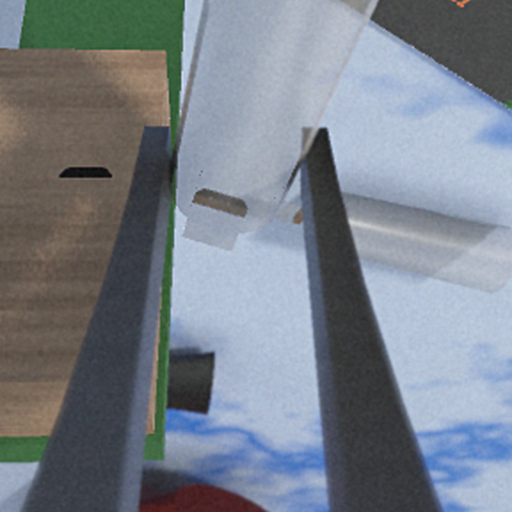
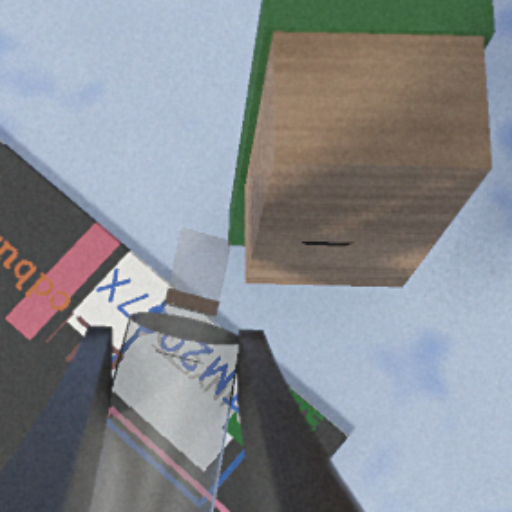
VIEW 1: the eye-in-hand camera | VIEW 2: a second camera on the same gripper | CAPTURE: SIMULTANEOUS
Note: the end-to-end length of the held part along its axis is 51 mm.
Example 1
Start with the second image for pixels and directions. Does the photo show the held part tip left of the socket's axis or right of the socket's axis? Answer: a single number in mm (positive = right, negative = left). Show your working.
Tip at (205, 235), socket at (326, 243)
Gap along the axis ≈ 2.6 mm
Pushed straight in, it lands at (206, 211)
Its miss has a component of 120.2 px left
Scale that way ≈ 9.11 px/mm
Offset = 120.2 / 9.11 = 13.2 mm
So: -13.2
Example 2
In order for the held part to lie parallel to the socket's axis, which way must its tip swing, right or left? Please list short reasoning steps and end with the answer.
Tip at (205, 235)
20 mm back along its center line: (165, 421)
If it were straight, that would be at (202, 425)
The difference has a component of 37.5 px left
At about 9.99 px/mm, that's 37.5 / 9.99 = 3.8 mm
Its rear end leans asin(3.8 / 20) = 11° that way, so its tip points right
So: left
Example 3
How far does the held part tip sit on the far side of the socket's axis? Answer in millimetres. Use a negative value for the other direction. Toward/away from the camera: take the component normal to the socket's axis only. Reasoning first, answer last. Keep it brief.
The second image: tip at (205, 235), socket at (326, 243)
The first image: tip at (208, 240), socket at (86, 172)
Let g be the gap along the axis, d the offset away from the second image's camera, and s the offset to the right in the second image
s ≈ -13.2 mm
In the second image it looks -1.1 mm out along the axis: 0.96 g + 0.29 d + 0.01 s = -1.1
In the first image it looks -9.5 mm out along the axis: 0.58 g + 0.8 d + 0.11 s = -9.5
Solving: g = 2.6 mm, d = -11.9 mm
So: -11.9
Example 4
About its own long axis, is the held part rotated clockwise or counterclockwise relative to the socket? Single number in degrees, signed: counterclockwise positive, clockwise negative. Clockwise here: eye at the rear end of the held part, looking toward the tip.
-13
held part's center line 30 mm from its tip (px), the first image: (267, 60)
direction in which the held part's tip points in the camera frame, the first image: [-0.26, 0.60, 0.76]
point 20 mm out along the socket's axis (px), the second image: (330, 418)
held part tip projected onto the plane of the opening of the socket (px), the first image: (208, 253)
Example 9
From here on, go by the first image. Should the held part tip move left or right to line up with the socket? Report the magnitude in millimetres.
left, 12.5 mm
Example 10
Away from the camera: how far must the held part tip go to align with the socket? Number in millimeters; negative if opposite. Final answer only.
12.6
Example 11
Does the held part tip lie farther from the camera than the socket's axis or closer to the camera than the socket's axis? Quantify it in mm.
closer, 12.6 mm
